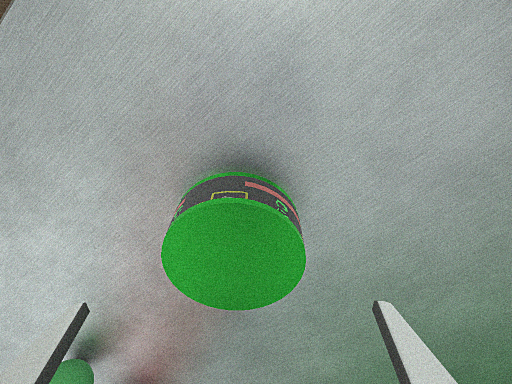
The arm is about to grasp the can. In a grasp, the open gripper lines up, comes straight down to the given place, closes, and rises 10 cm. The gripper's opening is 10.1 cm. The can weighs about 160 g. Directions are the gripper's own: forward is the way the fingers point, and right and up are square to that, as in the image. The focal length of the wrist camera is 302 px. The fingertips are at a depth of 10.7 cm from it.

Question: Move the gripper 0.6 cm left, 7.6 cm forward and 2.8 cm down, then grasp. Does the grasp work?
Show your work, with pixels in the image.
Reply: Open fingertips: [152, 234] and [314, 231]
Their height above the table: 1.9 cm
Way in: clear.
The fingers overlap it by 1.6 cm from their tips.
Width at the pads: 8.2 cm
Once gripped, the pads press on it about 10° from head-on.
Weight: about 160 g
Center of mass: [235, 243], 1.0 cm horizontally from the middle of where it's gripped
The pads can hold that.
Answer: Yes
